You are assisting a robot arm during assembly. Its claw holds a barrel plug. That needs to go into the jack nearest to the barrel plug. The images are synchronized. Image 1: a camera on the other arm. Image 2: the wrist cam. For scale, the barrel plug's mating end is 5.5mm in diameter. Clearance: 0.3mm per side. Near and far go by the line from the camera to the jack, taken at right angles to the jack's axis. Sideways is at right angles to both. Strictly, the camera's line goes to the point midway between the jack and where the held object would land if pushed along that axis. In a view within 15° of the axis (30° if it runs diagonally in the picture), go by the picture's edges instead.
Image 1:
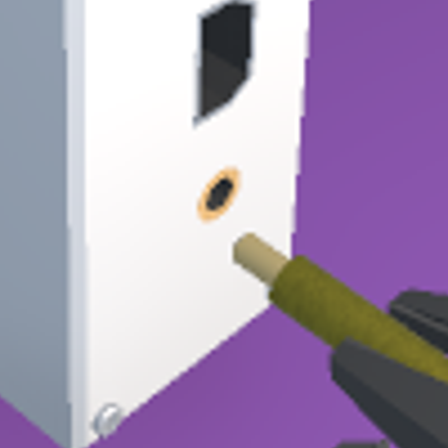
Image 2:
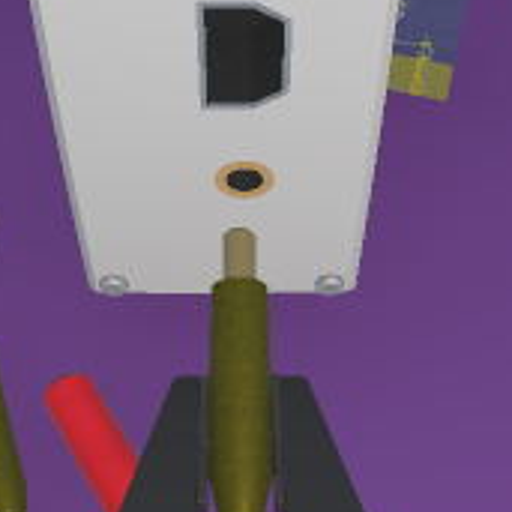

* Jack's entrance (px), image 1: (219, 194)
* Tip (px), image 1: (240, 245)
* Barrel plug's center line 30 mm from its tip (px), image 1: (377, 344)
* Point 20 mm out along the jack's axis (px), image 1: (308, 252)
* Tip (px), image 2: (239, 233)
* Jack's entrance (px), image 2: (244, 180)
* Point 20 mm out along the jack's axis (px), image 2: (245, 282)
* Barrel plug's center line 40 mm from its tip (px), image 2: (240, 460)
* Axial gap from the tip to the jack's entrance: 6.1 mm
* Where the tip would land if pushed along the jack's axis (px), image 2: (239, 204)
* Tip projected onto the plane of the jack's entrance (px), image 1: (214, 227)
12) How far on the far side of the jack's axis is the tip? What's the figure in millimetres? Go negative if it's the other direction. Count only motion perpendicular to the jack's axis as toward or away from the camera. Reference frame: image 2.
+6.6
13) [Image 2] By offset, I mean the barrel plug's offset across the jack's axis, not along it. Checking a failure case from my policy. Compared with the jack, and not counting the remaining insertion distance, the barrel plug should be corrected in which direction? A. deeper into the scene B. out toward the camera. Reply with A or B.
B
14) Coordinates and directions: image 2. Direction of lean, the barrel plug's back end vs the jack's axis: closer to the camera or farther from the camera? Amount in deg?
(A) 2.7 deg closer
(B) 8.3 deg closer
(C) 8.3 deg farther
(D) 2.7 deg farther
D
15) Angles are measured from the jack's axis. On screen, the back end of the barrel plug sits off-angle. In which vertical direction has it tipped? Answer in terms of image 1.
Down
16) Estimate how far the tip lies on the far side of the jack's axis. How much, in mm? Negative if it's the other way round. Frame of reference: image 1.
+4.5
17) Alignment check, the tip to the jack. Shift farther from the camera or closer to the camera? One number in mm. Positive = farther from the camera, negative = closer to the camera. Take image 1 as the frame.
-4.5
